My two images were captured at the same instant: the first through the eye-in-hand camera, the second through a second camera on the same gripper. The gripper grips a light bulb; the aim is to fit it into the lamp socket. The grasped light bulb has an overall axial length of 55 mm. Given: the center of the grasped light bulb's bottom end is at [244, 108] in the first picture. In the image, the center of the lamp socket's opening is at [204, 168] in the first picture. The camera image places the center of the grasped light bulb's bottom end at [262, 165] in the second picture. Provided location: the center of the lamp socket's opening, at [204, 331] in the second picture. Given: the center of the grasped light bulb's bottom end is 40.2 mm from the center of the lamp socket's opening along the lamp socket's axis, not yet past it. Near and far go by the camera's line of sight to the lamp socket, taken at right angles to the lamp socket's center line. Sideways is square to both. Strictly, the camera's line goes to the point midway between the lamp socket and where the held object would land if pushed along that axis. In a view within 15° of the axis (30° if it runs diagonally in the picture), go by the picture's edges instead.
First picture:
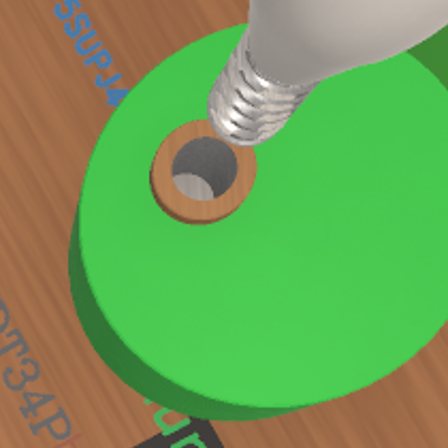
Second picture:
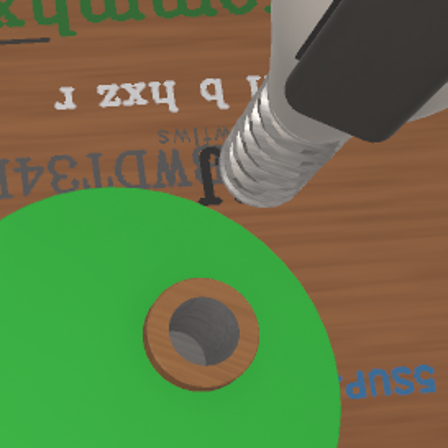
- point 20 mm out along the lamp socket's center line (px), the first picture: [234, 117]
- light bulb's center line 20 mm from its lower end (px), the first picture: [307, 22]
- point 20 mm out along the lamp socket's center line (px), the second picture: [249, 284]
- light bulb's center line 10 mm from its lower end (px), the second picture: [295, 123]
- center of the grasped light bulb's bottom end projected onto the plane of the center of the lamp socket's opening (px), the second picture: [167, 290]
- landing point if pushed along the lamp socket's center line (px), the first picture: [181, 213]

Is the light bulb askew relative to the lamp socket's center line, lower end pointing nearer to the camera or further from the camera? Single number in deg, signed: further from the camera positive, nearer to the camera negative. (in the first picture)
-3

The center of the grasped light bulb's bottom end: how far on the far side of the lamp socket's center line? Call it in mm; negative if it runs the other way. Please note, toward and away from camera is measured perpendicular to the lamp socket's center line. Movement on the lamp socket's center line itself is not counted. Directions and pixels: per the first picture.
-13.7

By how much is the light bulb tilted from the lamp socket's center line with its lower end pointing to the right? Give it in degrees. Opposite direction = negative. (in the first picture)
-4
